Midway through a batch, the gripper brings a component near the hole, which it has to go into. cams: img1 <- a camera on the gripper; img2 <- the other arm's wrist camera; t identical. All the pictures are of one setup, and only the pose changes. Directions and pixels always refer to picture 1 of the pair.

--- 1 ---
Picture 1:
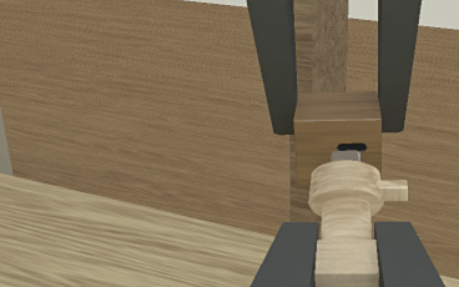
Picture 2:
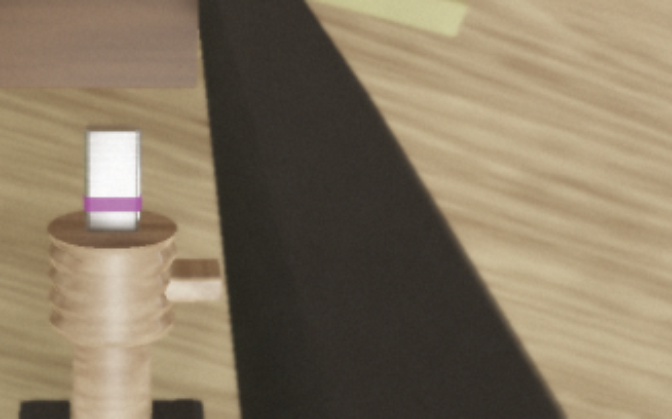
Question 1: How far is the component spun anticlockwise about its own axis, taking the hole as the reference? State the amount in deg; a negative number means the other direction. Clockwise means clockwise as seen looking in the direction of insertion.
-1
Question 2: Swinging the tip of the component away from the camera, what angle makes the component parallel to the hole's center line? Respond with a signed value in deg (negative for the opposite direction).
0
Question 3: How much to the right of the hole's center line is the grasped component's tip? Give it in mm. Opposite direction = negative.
-2
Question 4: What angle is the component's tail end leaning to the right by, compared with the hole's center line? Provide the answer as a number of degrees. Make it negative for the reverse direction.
0
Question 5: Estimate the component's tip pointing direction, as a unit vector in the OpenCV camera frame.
[0.02, -0.36, 0.93]

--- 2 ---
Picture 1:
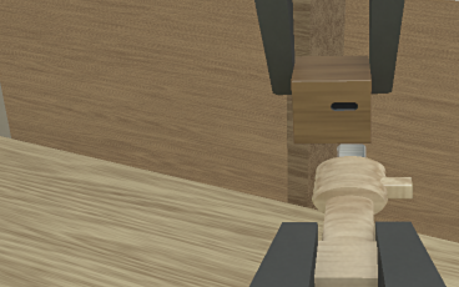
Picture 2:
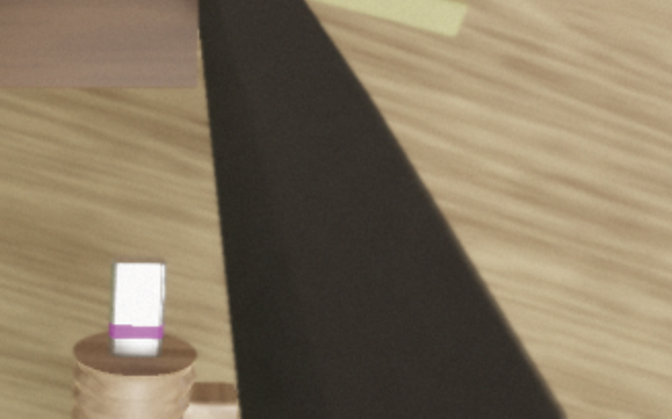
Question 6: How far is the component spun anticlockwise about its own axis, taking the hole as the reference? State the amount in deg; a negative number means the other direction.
0
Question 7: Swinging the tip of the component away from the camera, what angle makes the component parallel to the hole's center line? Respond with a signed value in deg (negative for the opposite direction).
0
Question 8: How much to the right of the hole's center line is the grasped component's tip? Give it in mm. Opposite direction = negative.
2
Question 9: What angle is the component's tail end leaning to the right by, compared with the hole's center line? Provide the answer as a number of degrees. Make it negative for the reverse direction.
-2
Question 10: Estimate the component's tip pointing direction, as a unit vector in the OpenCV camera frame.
[0.05, -0.40, 0.91]

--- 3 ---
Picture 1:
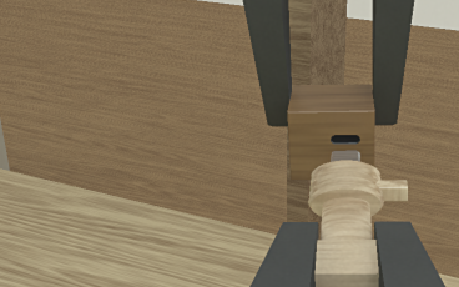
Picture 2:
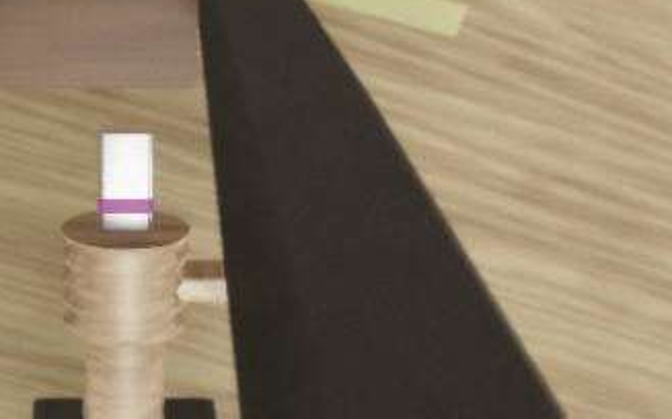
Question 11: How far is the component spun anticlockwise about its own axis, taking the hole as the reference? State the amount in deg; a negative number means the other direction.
0
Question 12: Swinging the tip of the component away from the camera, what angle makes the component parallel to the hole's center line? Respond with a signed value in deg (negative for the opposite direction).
0
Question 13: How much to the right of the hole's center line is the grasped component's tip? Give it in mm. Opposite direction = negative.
0
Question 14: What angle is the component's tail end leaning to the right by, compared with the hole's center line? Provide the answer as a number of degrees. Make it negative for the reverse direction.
0
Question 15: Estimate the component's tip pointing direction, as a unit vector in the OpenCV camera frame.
[0.02, -0.36, 0.93]

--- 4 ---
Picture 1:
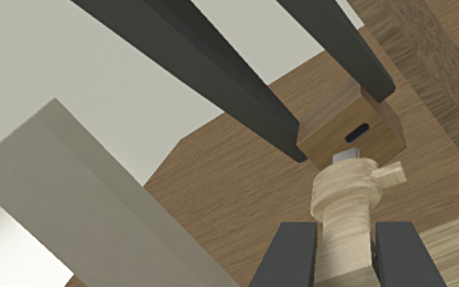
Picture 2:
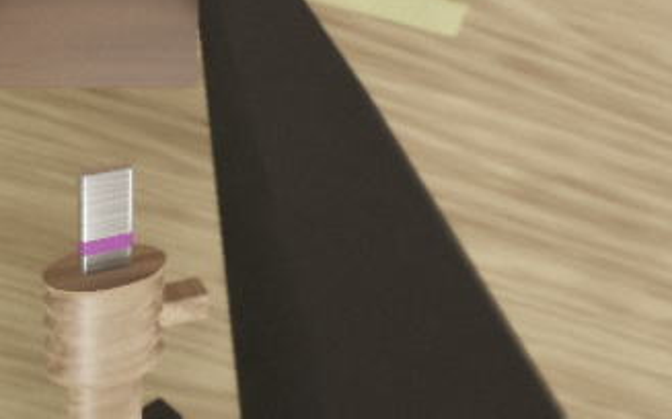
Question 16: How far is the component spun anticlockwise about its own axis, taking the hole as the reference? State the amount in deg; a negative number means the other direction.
-19
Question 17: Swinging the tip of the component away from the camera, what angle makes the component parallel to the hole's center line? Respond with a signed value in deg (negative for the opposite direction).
0
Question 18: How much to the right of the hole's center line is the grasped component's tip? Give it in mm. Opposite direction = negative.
-3
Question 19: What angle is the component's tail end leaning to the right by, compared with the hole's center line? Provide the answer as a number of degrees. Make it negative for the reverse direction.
0
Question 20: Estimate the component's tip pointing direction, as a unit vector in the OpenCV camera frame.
[0.02, -0.36, 0.93]

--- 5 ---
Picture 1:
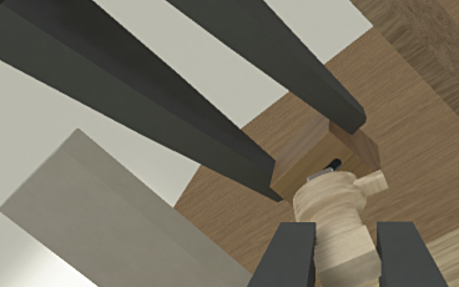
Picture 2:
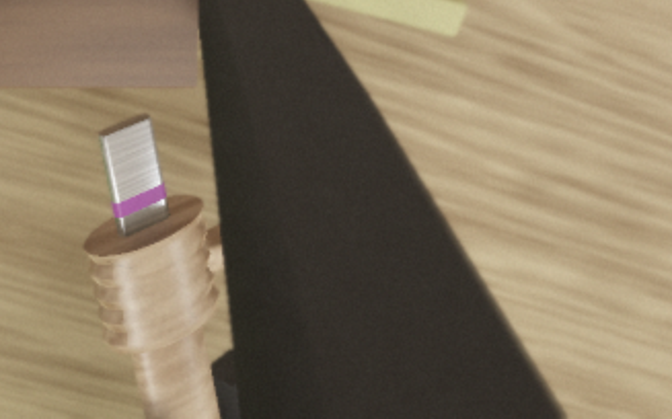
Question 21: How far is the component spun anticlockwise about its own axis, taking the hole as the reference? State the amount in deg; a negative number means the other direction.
-24
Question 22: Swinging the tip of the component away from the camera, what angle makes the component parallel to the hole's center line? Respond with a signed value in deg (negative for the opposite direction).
-8
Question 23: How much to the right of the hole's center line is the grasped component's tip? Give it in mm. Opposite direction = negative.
-2
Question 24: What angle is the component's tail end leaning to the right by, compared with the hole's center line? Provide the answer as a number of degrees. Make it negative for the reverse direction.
7
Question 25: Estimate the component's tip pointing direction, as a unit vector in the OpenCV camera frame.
[-0.10, -0.23, 0.97]
